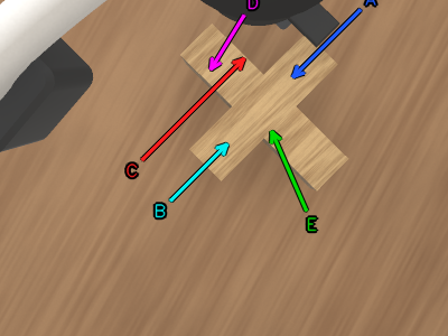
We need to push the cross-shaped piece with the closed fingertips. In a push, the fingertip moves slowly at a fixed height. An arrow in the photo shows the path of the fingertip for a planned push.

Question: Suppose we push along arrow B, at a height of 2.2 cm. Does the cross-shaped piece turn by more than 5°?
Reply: No.
